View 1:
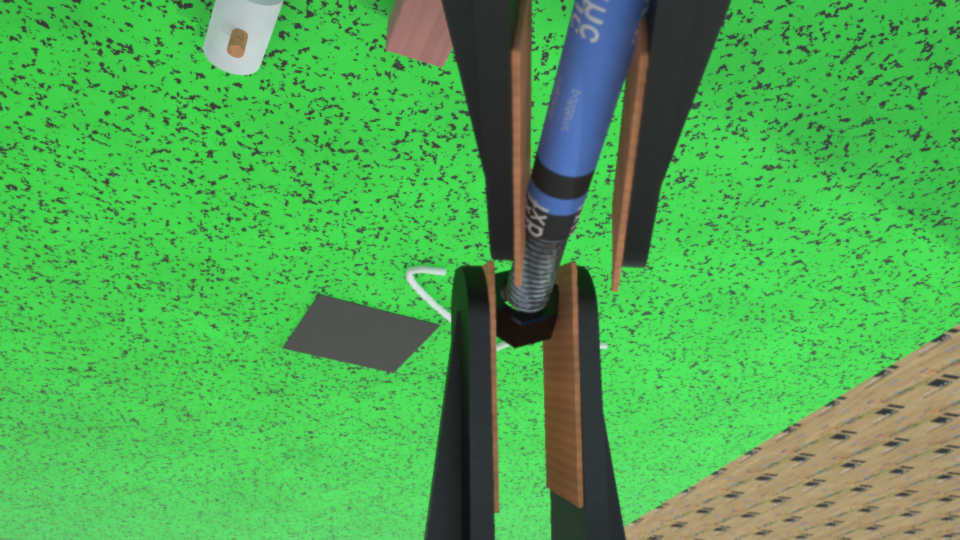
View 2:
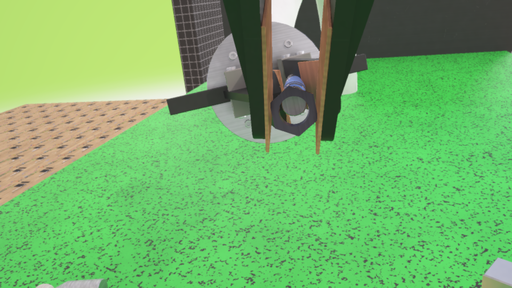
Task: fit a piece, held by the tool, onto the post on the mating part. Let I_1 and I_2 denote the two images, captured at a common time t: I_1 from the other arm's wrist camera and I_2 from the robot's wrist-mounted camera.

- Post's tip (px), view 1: (526, 296)
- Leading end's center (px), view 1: (524, 293)
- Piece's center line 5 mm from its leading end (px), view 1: (519, 311)
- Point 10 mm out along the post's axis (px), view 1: (516, 329)
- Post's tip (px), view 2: (293, 103)
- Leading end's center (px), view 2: (294, 109)
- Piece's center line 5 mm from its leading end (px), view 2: (293, 110)
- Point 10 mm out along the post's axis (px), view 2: (293, 107)
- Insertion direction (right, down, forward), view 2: [0.08, -0.21, 0.97]
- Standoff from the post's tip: 1.2 mm
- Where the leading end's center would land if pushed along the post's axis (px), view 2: (294, 109)
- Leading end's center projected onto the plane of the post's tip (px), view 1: (525, 288)

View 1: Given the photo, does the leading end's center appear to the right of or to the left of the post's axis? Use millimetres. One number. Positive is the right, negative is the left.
-0.5

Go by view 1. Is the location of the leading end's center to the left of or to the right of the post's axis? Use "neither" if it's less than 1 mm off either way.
neither

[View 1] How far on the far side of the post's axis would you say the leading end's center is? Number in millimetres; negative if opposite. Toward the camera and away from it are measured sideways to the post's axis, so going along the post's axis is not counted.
1.6

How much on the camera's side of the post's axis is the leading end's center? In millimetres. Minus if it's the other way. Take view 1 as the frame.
-1.6

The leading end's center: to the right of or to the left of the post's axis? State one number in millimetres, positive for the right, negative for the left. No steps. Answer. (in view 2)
0.0
